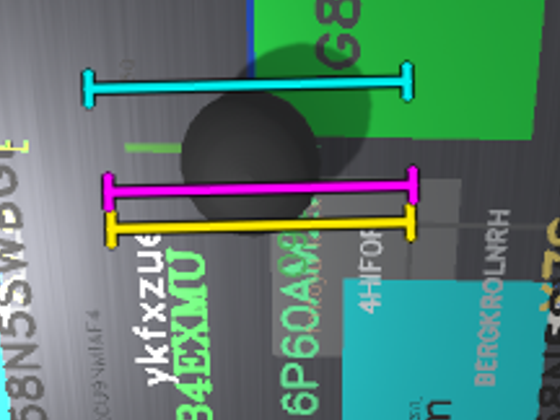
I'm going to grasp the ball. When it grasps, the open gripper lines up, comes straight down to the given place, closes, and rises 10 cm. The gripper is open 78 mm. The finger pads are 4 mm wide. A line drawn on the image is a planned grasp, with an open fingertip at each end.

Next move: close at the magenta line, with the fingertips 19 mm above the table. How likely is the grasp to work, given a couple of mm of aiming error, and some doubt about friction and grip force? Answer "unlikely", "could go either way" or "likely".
likely
